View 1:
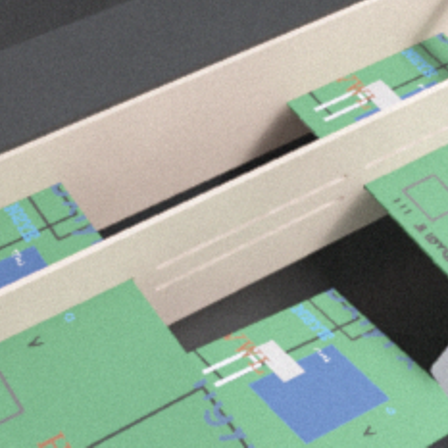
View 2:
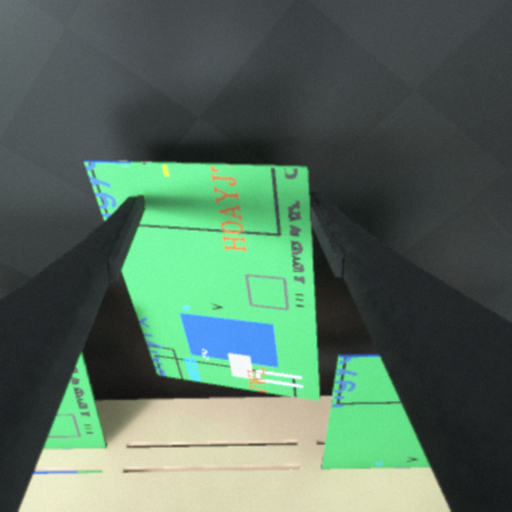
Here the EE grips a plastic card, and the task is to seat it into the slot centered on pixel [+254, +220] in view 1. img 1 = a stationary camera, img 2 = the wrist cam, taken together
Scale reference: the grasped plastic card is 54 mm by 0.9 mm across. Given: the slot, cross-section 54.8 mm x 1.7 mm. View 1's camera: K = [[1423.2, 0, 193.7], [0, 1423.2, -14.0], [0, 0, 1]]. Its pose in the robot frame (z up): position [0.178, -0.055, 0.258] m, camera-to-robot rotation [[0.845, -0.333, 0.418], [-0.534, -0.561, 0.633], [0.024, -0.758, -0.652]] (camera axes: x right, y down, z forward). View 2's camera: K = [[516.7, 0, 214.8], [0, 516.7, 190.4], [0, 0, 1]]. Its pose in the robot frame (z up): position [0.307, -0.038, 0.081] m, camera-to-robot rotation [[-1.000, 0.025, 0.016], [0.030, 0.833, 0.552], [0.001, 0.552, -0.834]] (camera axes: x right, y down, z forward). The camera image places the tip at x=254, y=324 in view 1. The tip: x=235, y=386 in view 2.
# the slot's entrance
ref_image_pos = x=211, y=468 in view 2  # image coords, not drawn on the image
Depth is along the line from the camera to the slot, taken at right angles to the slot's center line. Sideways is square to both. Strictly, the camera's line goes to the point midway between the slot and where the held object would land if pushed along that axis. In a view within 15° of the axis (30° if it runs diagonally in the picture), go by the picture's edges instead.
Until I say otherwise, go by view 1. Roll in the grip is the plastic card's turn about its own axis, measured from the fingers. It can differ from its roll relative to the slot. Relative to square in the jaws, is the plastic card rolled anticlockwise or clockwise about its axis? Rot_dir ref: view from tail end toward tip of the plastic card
clockwise
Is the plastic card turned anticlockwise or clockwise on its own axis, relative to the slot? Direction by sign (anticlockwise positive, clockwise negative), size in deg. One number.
-15.9
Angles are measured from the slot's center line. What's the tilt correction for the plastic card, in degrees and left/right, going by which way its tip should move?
6.8° right
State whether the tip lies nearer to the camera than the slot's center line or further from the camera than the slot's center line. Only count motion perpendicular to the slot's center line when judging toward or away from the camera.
further
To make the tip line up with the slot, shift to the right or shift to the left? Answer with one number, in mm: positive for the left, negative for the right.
-16
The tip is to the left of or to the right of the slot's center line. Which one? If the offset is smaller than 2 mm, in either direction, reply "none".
left
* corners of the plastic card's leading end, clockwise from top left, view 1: x=174, y=358, x=328, y=290, x=327, y=292, x=173, y=361
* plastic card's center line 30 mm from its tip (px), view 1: x=341, y=408
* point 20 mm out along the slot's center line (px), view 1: x=303, y=278
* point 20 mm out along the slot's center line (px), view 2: x=208, y=430
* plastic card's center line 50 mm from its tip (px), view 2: x=212, y=276
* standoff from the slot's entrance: 14 mm
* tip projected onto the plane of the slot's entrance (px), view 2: x=235, y=411
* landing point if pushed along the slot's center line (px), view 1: x=223, y=284
